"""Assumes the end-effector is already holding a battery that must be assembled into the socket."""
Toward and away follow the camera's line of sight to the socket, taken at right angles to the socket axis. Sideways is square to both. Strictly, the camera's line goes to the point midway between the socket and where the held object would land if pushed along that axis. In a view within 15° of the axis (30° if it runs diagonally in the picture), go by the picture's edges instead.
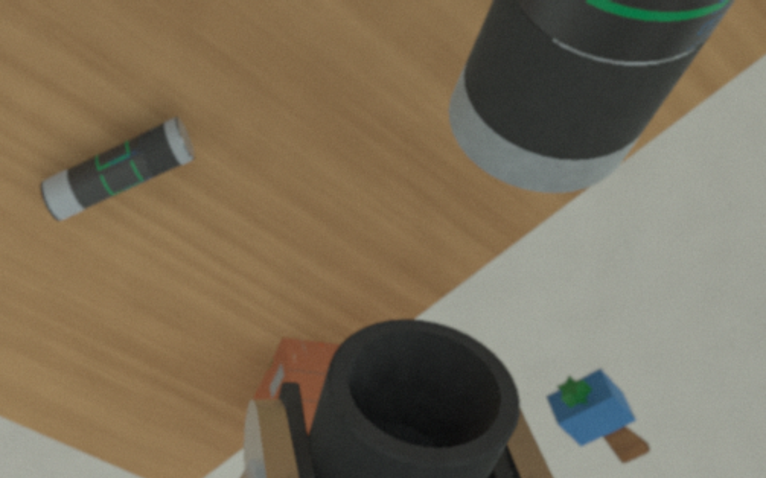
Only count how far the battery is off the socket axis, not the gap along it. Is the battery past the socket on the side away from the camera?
Yes
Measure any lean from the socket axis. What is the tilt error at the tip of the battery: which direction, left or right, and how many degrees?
Left, 5°
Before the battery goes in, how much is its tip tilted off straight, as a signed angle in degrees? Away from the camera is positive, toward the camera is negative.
+10°
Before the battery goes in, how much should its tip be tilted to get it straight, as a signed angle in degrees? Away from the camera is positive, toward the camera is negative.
-10°
